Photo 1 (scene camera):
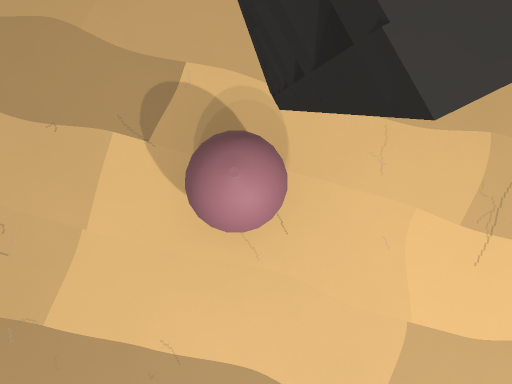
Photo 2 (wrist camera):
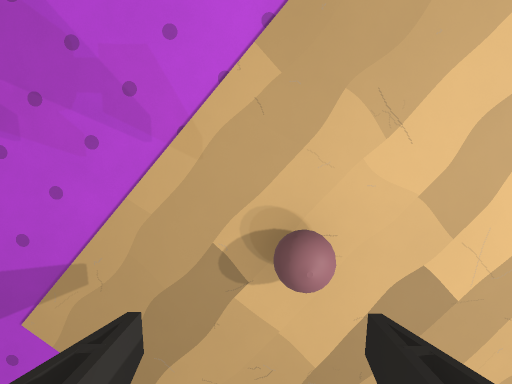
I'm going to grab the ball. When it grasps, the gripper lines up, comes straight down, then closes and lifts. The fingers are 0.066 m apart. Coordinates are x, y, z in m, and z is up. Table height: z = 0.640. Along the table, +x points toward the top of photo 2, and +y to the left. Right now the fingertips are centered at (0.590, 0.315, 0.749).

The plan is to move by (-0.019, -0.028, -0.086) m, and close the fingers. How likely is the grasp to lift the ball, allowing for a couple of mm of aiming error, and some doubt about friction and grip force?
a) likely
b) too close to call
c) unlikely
a

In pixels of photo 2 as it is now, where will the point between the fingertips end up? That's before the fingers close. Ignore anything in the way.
(301, 267)

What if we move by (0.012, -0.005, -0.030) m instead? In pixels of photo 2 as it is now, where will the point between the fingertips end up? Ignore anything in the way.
(268, 256)

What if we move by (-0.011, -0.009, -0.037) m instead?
(276, 299)

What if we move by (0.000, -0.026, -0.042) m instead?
(313, 270)

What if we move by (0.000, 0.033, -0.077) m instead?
(196, 242)

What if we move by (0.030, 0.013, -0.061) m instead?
(229, 196)

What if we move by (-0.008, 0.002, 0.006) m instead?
(248, 372)

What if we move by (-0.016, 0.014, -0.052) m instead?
(226, 292)
